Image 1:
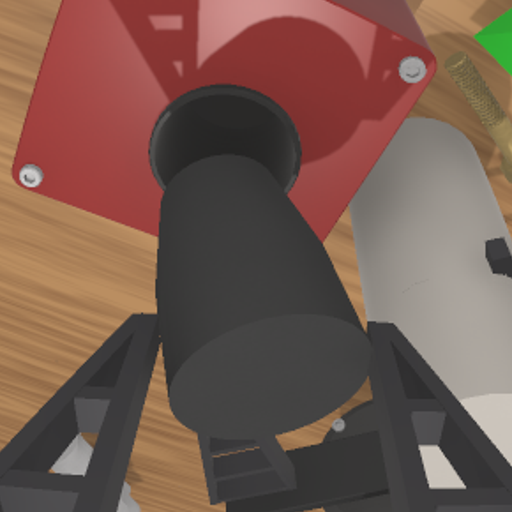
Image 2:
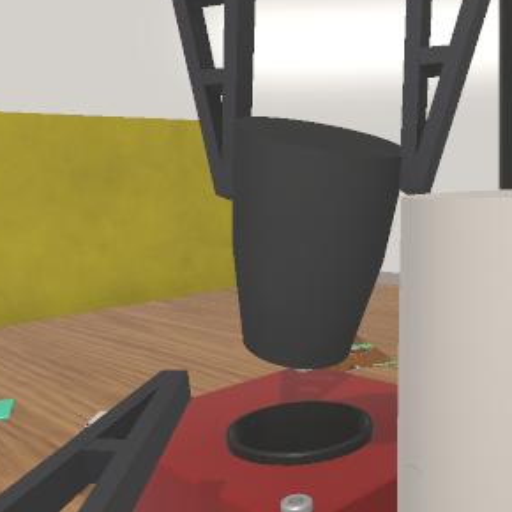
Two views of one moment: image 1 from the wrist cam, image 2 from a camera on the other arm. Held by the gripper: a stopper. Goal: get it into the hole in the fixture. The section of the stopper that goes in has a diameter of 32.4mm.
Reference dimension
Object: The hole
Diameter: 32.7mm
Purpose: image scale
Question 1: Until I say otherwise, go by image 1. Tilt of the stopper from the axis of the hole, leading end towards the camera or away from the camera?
Towards

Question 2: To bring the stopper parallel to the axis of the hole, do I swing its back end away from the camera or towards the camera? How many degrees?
Towards, 4.7 degrees

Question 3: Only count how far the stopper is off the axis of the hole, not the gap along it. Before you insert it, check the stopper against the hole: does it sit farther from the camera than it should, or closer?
Closer

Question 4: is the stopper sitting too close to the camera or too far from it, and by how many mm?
too close to the camera, 1 mm

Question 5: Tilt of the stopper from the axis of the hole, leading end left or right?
Left
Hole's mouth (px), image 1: (224, 158)
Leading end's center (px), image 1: (219, 202)
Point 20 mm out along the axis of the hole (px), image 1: (217, 206)
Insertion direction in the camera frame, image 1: [0.02, -0.69, 0.72]
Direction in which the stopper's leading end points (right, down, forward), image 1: [-0.23, -0.76, 0.61]
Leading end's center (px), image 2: (297, 343)
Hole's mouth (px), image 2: (300, 424)
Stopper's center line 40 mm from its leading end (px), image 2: (319, 166)
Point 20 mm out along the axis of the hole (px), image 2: (293, 343)
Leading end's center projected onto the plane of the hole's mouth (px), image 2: (303, 423)
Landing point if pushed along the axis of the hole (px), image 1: (226, 155)

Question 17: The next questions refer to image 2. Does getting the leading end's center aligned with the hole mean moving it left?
Yes

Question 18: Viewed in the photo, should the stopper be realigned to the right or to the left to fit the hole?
Left
